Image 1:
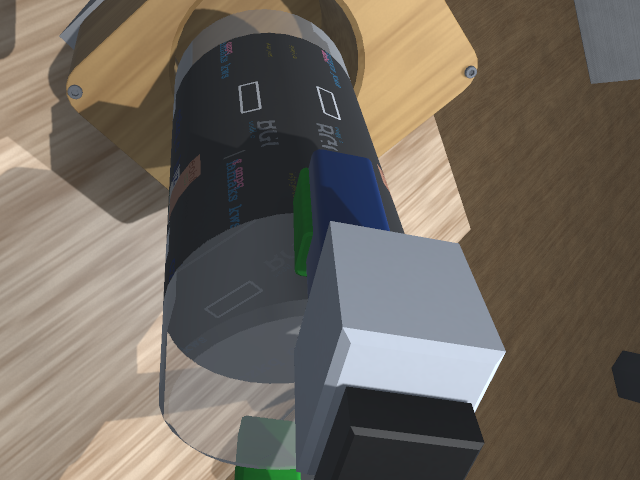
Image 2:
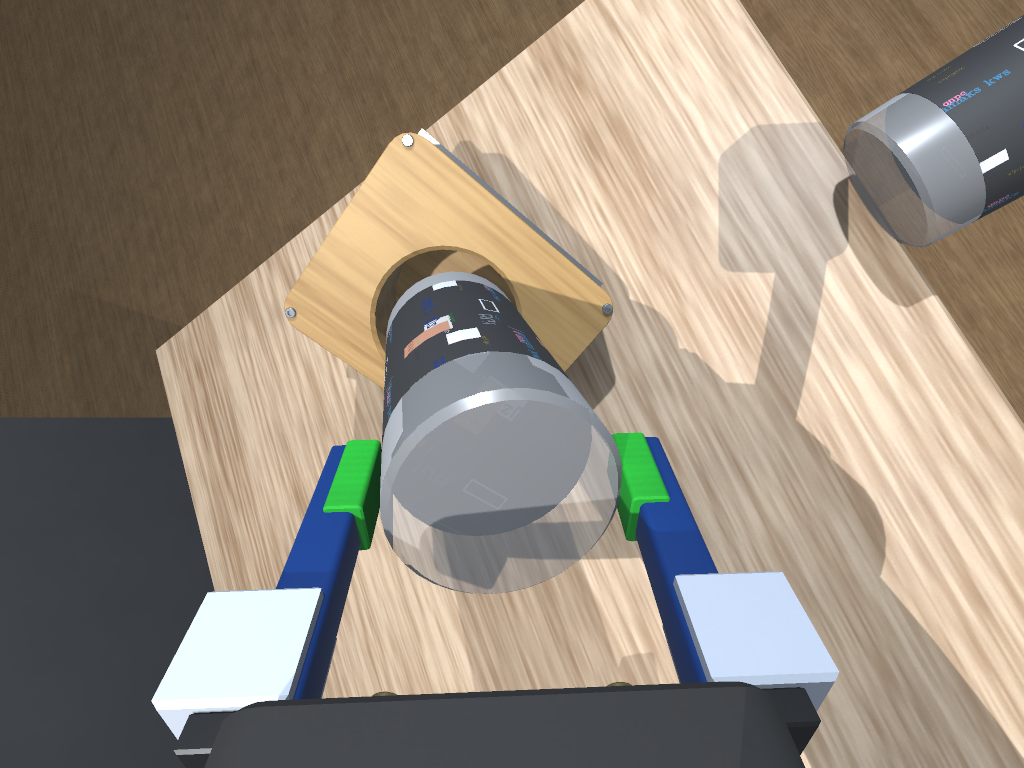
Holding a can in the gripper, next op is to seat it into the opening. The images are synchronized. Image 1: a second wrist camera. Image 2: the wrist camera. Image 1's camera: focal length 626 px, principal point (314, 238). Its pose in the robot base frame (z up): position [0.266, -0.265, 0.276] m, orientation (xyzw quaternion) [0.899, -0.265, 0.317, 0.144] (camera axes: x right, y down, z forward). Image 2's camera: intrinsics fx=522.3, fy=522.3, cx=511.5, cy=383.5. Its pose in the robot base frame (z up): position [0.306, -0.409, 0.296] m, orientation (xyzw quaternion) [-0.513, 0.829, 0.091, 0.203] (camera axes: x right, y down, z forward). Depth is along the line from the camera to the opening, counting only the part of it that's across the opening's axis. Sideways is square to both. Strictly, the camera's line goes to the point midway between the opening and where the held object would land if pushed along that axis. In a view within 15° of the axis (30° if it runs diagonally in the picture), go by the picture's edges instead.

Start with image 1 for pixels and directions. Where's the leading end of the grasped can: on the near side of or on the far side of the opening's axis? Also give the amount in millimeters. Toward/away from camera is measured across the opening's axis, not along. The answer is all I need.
Far side, 1.0 mm
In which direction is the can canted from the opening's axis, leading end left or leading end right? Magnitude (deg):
Right, 8°
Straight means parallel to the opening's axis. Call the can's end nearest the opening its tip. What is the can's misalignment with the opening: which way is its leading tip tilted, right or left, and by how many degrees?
Right, 8 degrees
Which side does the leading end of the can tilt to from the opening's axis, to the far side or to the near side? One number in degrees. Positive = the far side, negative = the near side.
-6
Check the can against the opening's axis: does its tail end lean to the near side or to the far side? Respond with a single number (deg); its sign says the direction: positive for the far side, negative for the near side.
6
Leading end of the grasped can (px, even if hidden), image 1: (262, 90)
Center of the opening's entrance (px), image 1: (270, 72)
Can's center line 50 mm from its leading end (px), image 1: (275, 176)
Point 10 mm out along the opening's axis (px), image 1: (275, 82)
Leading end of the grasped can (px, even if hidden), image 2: (454, 336)
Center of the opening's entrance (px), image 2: (447, 323)
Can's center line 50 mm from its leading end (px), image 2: (467, 379)
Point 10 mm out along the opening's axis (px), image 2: (445, 329)
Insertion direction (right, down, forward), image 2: [-0.04, -0.35, 0.93]
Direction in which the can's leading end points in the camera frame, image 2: [-0.20, -0.40, 0.89]
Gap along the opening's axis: 9.1 mm
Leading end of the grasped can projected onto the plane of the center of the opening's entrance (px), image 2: (455, 331)
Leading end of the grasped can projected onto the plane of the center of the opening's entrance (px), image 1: (258, 81)
